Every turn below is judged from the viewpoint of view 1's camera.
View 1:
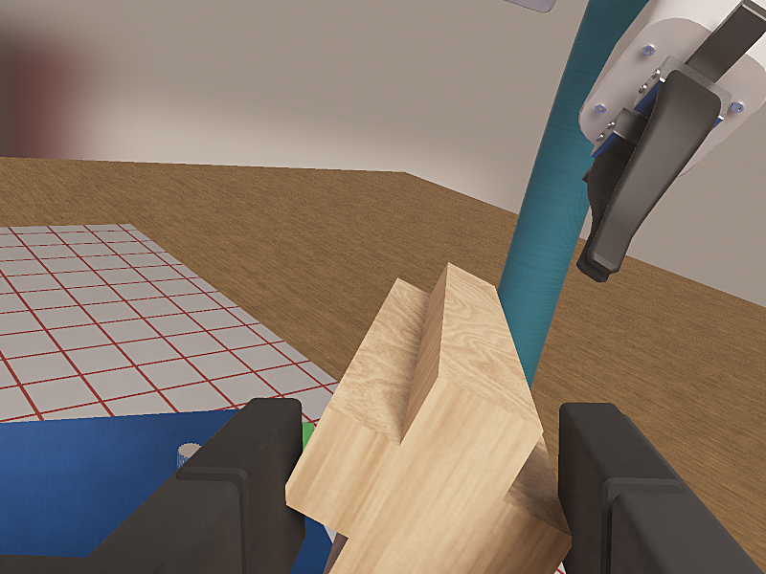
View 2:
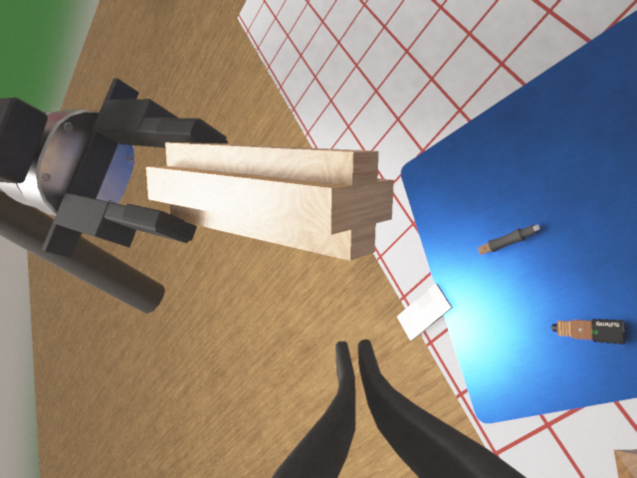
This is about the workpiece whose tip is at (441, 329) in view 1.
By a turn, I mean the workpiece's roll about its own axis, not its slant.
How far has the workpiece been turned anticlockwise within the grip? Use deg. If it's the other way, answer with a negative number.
-28

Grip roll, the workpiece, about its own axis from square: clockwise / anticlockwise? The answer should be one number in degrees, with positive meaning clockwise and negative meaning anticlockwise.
+28
